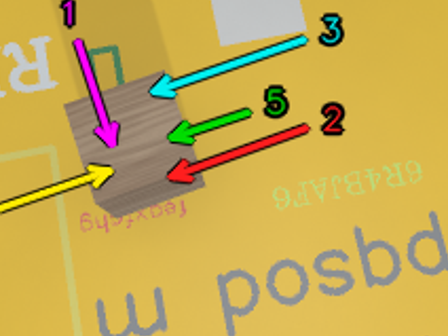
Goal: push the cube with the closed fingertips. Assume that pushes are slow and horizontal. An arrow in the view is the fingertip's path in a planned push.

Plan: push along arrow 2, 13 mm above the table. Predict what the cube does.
It slides, and turns clockwise by about 35° (seen from above).
